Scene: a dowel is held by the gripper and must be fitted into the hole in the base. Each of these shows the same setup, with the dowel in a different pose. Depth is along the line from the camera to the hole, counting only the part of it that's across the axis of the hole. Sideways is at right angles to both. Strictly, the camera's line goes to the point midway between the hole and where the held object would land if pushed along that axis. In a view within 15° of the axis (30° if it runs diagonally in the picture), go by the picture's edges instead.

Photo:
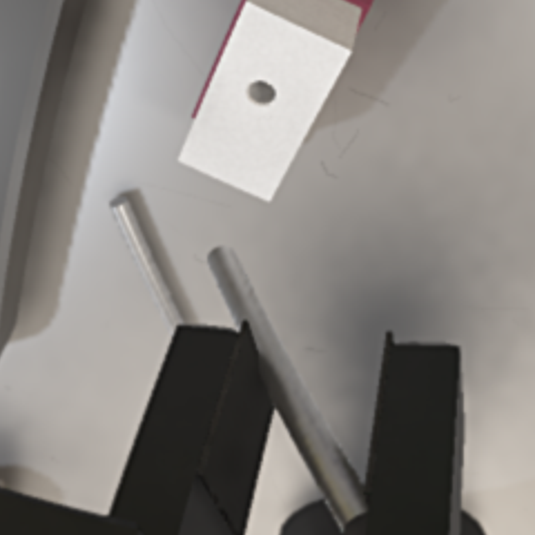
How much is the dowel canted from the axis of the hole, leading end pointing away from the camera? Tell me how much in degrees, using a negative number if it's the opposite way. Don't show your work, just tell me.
18.6
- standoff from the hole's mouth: 30.7 mm

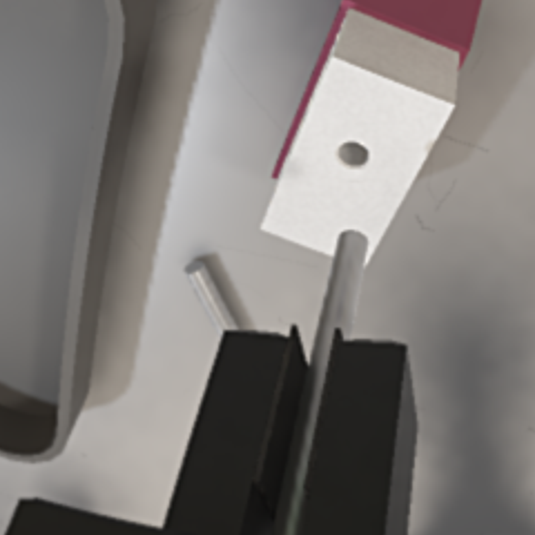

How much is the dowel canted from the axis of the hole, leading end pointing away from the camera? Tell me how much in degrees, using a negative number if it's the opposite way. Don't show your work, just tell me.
0.0
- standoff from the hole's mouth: 13.5 mm
